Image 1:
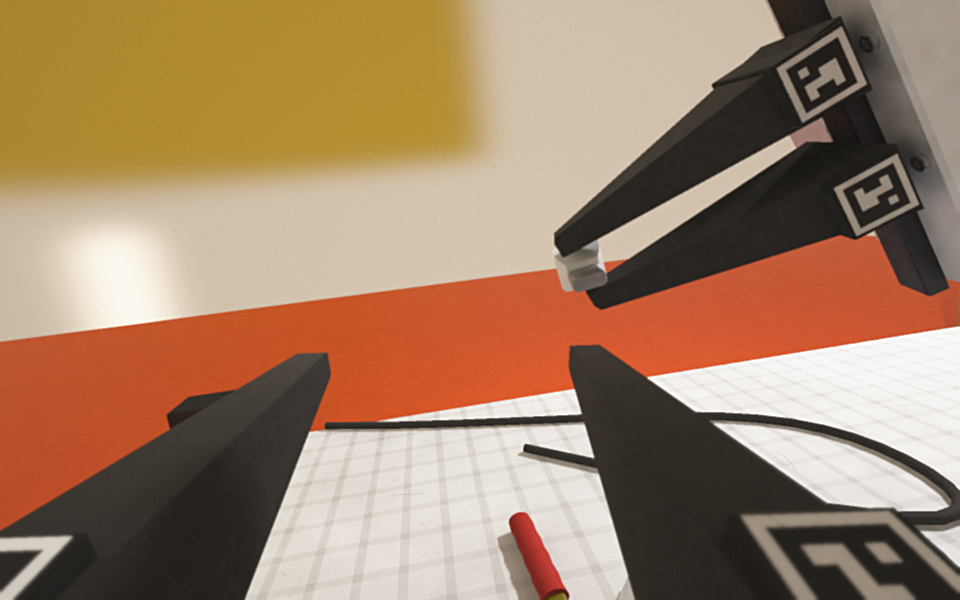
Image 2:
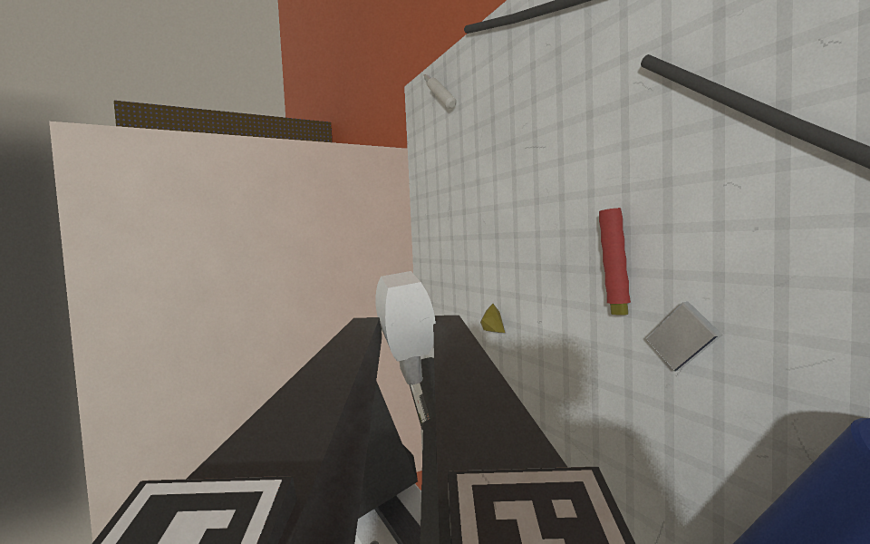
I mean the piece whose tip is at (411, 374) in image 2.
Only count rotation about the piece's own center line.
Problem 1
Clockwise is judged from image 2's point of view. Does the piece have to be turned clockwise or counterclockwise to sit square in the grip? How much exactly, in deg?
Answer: clockwise, 17 deg
